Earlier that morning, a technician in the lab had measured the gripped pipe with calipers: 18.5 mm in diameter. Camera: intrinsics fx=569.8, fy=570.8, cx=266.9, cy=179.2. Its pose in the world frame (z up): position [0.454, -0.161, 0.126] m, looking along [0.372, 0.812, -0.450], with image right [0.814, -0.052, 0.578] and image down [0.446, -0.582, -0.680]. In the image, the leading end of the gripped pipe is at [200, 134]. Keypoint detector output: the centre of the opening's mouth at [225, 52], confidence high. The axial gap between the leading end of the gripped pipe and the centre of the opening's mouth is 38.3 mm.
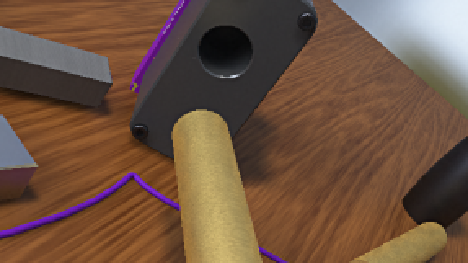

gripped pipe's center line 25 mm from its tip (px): [209, 181]
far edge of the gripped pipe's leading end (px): [199, 157]
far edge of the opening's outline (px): [224, 77]
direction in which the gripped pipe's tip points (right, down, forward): [-0.19, -0.60, 0.77]
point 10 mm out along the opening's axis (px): [225, 63]
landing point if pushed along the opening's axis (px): [204, 82]
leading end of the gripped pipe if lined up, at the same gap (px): [224, 101]
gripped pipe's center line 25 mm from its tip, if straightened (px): [196, 179]

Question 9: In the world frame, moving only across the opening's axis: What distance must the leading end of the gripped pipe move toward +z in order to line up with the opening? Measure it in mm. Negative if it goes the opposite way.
+14.6

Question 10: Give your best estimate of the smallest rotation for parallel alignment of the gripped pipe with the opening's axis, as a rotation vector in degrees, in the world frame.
[3, 0, -8]

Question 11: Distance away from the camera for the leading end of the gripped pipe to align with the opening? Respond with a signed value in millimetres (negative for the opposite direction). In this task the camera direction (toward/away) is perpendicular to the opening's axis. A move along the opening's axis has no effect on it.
-12.7

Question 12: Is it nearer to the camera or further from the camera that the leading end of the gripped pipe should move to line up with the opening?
nearer

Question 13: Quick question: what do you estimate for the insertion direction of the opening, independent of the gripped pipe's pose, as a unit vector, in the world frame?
[0.00, 1.00, 0.00]

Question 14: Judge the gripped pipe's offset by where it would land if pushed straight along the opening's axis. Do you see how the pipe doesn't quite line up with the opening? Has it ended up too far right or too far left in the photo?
It's ended up too far left.

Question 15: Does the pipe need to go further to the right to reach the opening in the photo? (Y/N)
Y

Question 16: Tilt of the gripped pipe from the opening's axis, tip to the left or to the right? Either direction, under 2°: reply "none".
left

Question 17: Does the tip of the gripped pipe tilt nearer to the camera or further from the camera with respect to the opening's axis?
nearer

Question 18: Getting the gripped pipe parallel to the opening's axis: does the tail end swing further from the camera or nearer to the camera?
nearer
